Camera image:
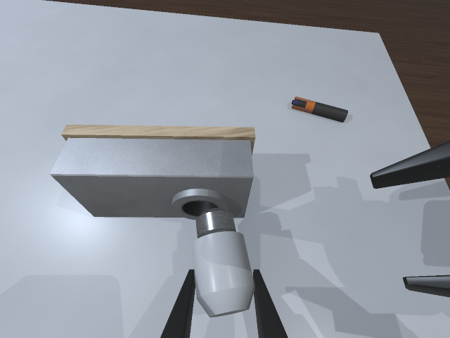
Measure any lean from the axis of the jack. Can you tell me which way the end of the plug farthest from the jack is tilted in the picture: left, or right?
Right

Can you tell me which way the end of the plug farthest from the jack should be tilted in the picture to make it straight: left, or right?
Left

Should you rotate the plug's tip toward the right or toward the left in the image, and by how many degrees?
Toward the right, 9.7°

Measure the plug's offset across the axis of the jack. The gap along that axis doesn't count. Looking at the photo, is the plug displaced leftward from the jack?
No

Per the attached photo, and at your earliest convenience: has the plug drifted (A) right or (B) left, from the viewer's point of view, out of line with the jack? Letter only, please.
A

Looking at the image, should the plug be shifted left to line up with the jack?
Yes

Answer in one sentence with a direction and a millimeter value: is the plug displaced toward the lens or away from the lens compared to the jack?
It is displaced 6.1 mm toward the lens.

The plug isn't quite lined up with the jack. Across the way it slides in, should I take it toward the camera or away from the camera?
away
